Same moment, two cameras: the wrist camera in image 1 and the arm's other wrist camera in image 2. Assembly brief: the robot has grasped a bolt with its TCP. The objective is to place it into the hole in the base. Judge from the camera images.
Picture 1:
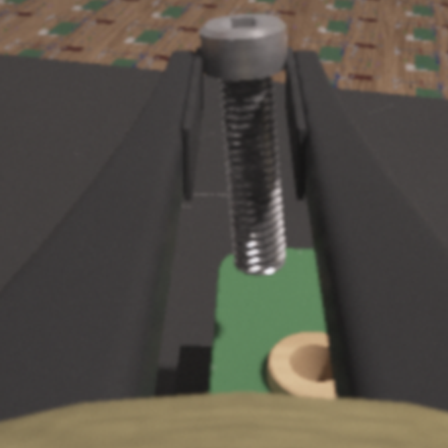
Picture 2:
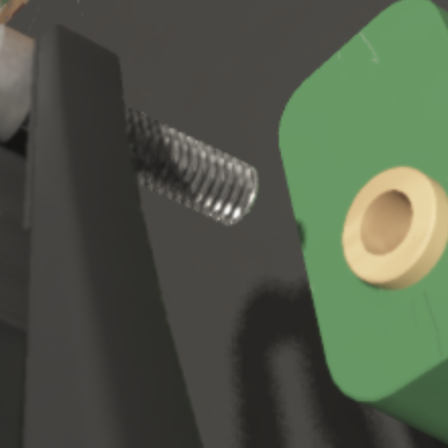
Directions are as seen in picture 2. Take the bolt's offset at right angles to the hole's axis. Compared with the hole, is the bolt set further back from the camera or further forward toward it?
Further back
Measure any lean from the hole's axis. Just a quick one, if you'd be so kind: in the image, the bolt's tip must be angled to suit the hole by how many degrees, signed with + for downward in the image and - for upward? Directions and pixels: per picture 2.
+2.8°
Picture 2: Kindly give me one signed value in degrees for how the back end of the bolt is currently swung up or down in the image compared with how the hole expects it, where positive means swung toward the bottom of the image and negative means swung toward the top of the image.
+2.8°
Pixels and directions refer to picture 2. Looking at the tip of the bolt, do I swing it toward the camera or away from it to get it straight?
Away
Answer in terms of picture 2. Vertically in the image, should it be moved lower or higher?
Higher
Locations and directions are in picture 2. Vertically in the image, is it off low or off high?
Low
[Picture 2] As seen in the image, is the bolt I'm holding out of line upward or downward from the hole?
downward
